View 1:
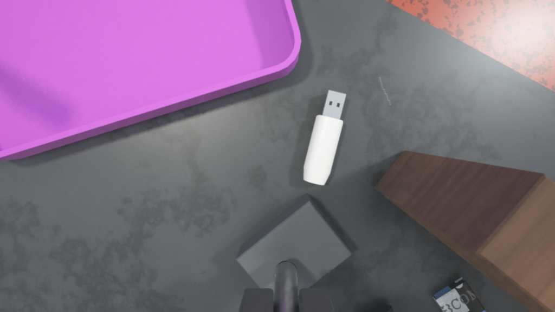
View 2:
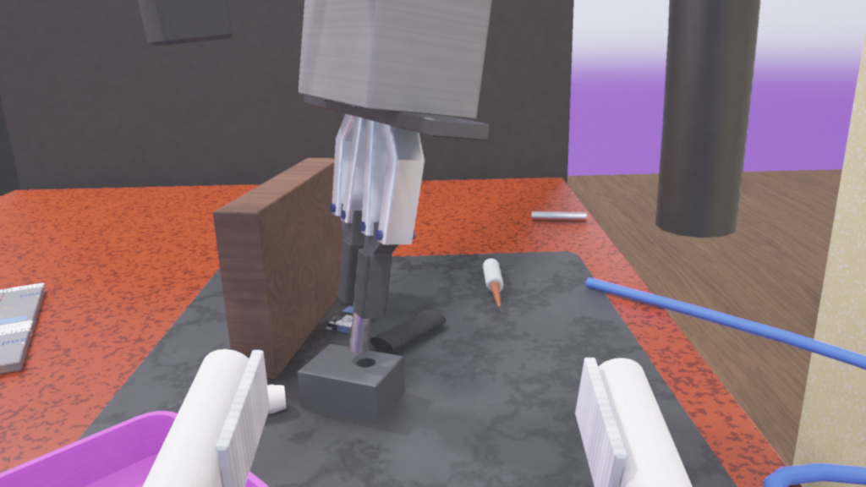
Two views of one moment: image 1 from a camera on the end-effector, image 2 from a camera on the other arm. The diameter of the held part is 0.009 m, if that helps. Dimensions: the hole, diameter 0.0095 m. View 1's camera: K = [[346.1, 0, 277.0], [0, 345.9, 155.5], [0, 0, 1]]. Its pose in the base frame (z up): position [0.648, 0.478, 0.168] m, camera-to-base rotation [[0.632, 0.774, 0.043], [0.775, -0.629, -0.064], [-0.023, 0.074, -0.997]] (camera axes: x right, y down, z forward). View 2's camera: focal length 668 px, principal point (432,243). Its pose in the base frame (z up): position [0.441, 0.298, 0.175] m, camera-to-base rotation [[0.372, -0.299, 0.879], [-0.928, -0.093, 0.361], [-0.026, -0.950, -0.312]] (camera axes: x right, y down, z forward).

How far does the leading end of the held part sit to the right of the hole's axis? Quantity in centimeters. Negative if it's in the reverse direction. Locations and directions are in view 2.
-0.3
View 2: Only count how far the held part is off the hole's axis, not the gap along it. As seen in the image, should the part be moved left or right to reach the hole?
Right
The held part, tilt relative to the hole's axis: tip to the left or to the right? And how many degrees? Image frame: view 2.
Left, 9 degrees
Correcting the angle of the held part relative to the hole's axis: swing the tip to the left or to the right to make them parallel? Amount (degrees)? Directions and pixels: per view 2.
Right, 9 degrees
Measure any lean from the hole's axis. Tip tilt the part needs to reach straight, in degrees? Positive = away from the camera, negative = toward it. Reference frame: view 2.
+4°
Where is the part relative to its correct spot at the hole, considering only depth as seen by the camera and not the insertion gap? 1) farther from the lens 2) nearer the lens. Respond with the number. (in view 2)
2
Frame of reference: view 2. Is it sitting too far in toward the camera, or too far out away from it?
Too far in toward the camera
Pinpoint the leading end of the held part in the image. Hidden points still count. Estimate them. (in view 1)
(285,271)
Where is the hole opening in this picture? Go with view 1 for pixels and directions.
(286,271)
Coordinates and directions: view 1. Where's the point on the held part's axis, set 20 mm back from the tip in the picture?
(286,302)
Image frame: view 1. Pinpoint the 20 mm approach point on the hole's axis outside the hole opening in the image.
(286,292)
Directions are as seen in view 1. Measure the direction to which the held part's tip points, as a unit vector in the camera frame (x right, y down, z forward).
[0.02, -0.24, 0.97]
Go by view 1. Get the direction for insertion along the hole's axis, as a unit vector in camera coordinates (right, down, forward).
[0.02, -0.07, 1.00]
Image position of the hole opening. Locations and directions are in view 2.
(366,362)
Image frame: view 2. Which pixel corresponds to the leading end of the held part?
(358,349)
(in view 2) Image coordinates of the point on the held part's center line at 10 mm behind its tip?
(360,329)
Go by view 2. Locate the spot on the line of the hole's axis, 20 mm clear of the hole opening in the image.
(363,325)
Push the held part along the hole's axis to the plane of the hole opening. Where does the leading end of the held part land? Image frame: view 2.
(359,364)
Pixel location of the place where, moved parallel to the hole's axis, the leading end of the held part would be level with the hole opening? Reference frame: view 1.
(285,263)
